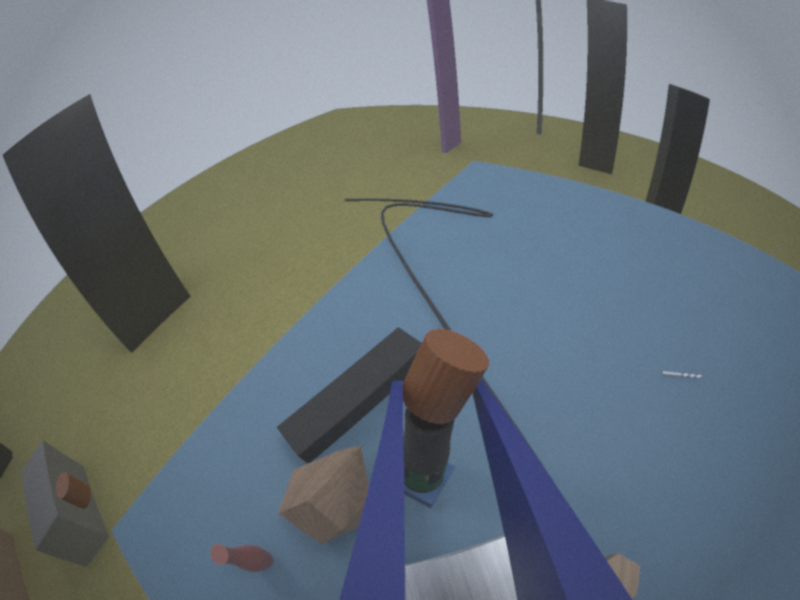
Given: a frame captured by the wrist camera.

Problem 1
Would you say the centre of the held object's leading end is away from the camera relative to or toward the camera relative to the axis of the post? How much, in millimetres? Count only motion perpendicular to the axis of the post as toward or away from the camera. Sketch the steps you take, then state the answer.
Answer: Leading end at (430, 400), post at (430, 413)
Gap along the axis ≈ 8.8 mm
Pushed straight on, it lands at (429, 410)
Its miss has a component of 2.7 px away from the camera
Scale that way ≈ 1.58 px/mm
Offset = 2.7 / 1.58 = 1.7 mm
Answer: Away, 1.7 mm
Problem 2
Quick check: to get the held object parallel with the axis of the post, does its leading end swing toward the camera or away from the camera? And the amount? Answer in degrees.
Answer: Away, 12 deg
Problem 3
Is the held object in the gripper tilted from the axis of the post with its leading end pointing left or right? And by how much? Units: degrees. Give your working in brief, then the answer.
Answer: Leading end at (430, 400)
30 mm back along its center line: (456, 351)
If it were straight, that would be at (434, 355)
The difference has a component of 21.8 px right
At about 2.34 px/mm, that's 21.8 / 2.34 = 9.3 mm
Its tail end leans asin(9.3 / 30) = 18° that way, so its leading end points left
Answer: Left, 18 deg
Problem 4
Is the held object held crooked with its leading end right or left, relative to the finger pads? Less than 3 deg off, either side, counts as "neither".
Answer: Left
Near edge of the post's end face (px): (427, 433)
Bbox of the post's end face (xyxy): [405, 395, 454, 433]
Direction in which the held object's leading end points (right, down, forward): [-0.34, 0.86, 0.39]
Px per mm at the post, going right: 2.0
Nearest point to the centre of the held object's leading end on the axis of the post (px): (431, 403)
